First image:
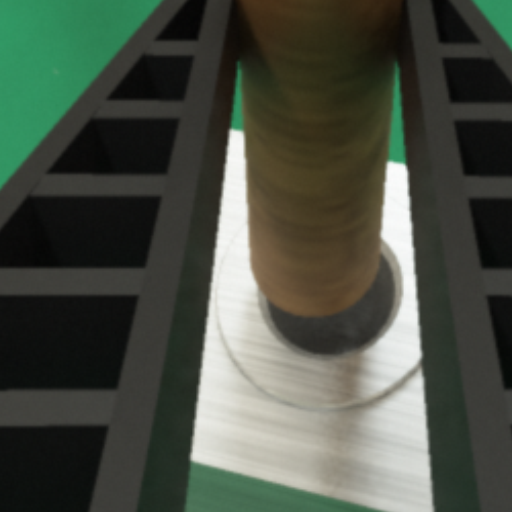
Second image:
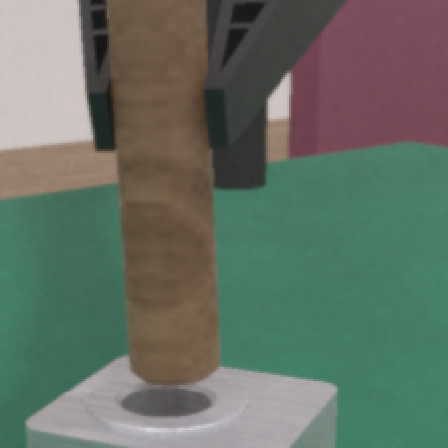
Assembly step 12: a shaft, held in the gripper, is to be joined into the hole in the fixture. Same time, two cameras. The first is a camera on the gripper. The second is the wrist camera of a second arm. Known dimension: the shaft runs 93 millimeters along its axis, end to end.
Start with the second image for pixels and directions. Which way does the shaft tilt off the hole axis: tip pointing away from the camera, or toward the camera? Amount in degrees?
toward, 1°
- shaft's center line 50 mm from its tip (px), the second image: (164,157)
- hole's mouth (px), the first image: (330,285)
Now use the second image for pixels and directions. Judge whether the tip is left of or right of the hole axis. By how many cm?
right, 0.2 cm
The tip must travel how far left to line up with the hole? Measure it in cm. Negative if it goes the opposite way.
0.2
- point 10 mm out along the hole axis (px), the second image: (166,357)
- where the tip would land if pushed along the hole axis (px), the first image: (316,279)
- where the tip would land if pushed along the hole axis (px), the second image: (175,400)
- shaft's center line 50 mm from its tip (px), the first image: (318,66)
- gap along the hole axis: 0.7 cm
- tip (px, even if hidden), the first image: (314,258)
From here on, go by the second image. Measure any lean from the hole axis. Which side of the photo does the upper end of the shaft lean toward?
The left.
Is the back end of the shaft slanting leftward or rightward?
It slants leftward.
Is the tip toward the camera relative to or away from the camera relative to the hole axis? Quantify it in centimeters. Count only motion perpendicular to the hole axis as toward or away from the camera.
toward, 0.1 cm
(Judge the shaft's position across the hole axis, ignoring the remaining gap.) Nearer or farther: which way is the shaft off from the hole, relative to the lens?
Nearer
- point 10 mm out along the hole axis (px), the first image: (328,252)
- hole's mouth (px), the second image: (166,398)
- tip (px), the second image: (175,373)
